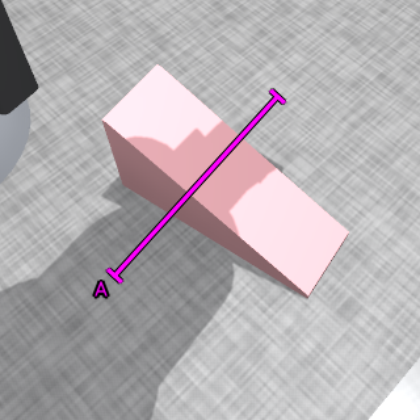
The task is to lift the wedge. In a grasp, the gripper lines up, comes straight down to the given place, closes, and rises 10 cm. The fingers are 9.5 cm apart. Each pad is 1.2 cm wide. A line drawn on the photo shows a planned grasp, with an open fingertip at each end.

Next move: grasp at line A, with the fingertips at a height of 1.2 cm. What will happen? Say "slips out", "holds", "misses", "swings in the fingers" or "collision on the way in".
holds
